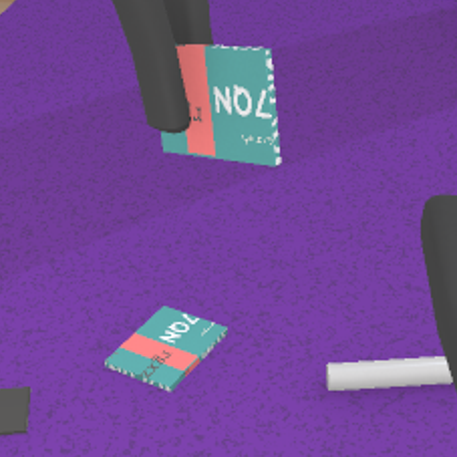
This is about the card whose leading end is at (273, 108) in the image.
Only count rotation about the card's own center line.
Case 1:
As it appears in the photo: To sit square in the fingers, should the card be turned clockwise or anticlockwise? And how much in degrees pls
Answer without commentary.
9° anticlockwise
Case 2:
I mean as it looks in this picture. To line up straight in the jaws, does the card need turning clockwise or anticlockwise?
Anticlockwise
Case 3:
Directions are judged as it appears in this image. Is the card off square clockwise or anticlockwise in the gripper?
Clockwise
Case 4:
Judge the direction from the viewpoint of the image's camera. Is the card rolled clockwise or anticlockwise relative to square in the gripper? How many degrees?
9° clockwise
